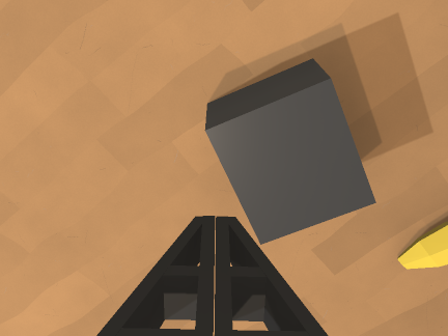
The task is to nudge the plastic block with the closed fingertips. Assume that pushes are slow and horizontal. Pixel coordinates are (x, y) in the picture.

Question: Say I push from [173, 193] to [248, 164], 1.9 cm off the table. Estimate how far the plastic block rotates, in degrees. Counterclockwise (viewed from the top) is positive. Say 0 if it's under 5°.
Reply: 0
